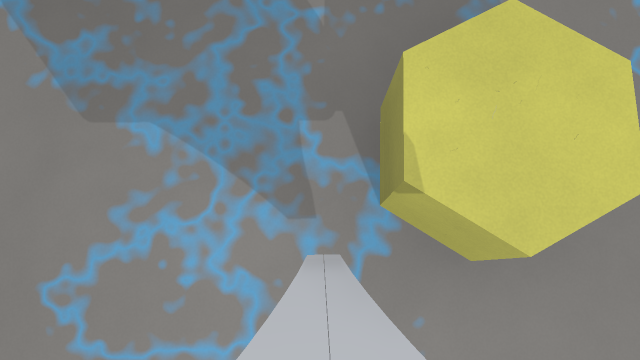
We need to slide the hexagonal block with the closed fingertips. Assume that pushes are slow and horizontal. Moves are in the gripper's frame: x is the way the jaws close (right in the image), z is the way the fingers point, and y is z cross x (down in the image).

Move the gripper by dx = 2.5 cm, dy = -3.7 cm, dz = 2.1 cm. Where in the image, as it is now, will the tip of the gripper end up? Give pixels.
(395, 131)

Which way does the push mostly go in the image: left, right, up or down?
up

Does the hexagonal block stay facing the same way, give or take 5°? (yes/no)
no
